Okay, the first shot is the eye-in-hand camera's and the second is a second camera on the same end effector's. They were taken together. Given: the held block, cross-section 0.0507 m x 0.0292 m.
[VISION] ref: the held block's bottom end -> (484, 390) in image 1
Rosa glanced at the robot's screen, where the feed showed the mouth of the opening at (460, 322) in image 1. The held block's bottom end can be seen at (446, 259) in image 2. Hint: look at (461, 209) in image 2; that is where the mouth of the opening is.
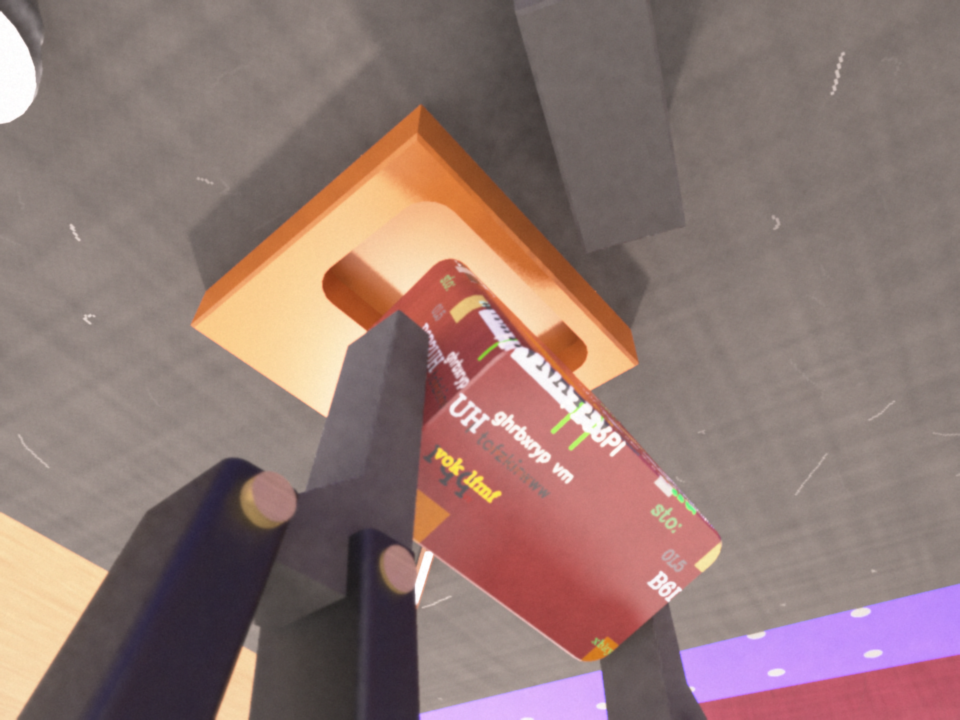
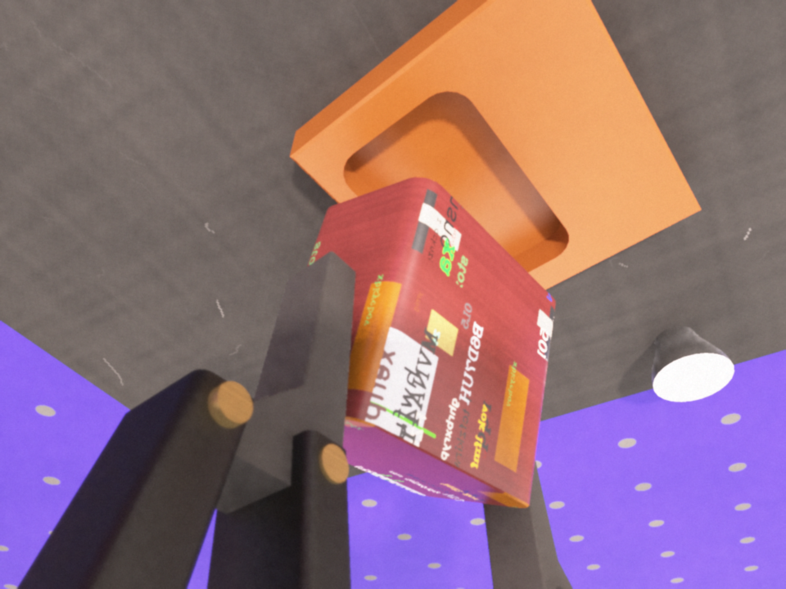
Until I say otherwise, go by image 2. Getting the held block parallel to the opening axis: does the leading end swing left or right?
Left

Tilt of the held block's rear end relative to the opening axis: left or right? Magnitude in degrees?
Left, 16.8 deg

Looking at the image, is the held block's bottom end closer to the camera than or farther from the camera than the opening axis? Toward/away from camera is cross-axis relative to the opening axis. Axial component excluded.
Closer

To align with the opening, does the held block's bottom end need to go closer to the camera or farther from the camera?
Farther

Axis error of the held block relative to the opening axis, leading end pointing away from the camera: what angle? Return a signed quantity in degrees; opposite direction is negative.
-17.6
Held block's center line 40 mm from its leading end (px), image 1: (548, 503)
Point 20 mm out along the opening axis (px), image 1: (458, 388)
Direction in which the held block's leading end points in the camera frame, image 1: [-0.23, -0.37, 0.90]
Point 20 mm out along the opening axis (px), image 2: (469, 262)
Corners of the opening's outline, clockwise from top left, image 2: (331, 169), (454, 78), (578, 245), (466, 305)
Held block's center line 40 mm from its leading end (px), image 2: (404, 439)
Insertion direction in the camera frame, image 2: [0.00, -0.68, 0.73]
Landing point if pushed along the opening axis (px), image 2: (440, 207)
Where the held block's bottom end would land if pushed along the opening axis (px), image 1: (484, 324)
